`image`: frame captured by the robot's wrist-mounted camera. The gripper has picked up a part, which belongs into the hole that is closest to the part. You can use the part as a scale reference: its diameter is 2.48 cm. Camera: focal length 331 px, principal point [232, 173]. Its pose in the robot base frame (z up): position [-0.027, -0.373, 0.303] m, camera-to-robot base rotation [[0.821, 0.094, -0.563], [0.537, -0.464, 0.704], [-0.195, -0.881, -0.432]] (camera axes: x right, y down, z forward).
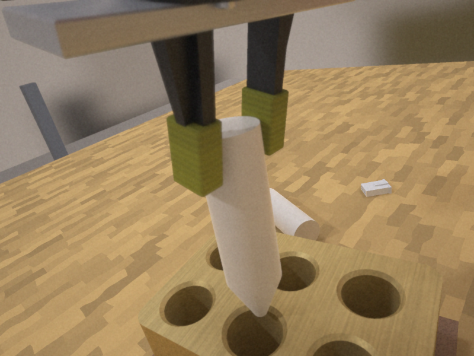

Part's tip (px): [260, 311]
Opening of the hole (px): [253, 329]
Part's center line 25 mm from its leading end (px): [252, 269]
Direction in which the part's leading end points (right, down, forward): [0.17, 0.90, 0.41]
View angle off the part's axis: 43 degrees
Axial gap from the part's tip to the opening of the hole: 0.0016 m
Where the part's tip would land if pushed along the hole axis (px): [261, 313]
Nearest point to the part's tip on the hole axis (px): [253, 327]
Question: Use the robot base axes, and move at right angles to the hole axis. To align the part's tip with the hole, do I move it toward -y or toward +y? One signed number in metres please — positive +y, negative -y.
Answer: -0.0088
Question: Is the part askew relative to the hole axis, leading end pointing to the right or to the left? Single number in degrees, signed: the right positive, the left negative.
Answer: -1
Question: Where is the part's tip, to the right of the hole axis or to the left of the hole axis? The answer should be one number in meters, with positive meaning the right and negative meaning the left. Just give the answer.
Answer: +0.0049
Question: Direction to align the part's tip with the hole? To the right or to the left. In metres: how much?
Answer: Left, 0.0049 m
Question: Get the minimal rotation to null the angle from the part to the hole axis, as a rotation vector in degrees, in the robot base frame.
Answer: [2, 0, 0]
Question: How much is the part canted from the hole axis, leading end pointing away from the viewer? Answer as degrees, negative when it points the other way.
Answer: -1
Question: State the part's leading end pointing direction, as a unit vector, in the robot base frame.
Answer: [0.00, -0.03, -1.00]
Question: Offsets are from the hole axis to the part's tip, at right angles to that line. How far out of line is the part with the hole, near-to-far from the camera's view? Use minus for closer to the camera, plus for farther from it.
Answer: +7.4 mm
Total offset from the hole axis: 0.0089 m
